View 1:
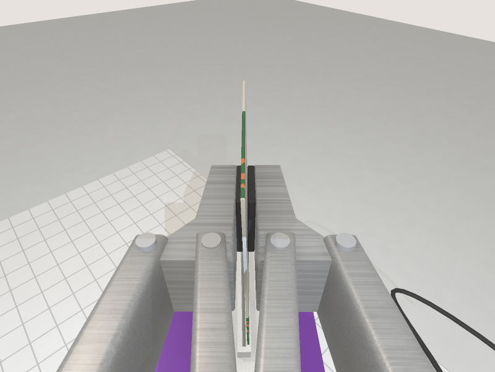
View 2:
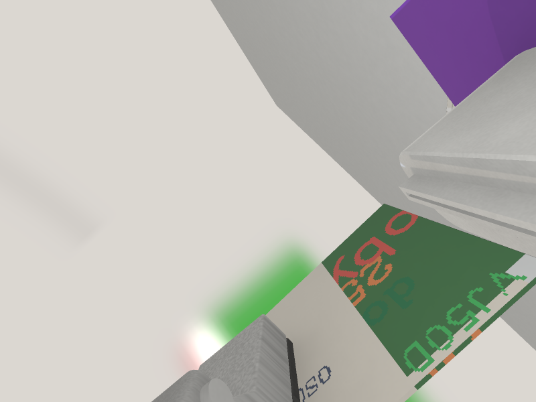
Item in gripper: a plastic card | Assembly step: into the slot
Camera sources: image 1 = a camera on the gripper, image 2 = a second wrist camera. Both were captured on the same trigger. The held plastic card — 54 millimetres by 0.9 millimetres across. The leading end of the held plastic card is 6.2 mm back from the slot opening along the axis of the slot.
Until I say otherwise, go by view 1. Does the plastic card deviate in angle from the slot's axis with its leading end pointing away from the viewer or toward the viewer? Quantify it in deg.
2.9° away

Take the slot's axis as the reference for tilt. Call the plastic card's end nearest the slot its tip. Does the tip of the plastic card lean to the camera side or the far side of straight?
It leans to the far side, by 2.9°.

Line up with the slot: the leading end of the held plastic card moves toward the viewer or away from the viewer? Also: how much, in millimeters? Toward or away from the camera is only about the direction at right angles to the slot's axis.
1 mm away

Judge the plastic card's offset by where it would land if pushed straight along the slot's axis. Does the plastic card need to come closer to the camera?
No.
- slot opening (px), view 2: [461, 211]

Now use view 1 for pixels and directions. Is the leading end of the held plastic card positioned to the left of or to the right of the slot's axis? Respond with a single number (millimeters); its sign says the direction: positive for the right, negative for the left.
+2

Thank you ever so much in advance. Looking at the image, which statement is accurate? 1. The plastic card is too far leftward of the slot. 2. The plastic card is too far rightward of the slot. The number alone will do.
2

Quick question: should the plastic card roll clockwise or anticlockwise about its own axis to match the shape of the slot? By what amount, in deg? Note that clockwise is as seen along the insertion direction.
1.4° anticlockwise

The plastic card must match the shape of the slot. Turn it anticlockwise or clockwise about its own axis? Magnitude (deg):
1.4° anticlockwise
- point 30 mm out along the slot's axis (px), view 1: [244, 249]
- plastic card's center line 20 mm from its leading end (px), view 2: [373, 283]
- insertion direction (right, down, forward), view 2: [0.75, -0.65, -0.09]
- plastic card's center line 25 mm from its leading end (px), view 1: [247, 252]
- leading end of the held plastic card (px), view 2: [438, 223]
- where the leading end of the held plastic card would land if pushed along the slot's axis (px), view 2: [460, 205]
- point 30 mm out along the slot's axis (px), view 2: [360, 292]
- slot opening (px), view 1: [243, 286]
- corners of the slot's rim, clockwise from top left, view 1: [240, 242], [243, 242], [245, 344], [242, 344]

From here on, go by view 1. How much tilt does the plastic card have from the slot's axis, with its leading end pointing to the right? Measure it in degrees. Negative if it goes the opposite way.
+2.6

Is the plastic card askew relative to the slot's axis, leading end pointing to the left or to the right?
right
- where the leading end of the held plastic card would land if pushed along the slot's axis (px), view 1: [247, 289]
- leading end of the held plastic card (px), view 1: [248, 282]

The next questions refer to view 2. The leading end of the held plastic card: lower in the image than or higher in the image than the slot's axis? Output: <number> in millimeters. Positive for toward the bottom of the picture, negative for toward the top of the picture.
-1

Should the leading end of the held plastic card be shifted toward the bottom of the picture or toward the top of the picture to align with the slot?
down

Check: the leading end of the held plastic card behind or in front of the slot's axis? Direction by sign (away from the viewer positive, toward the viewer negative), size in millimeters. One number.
-2

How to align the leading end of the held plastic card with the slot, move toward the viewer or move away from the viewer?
away

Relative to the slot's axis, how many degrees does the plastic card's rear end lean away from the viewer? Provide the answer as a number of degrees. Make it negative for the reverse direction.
-1.0
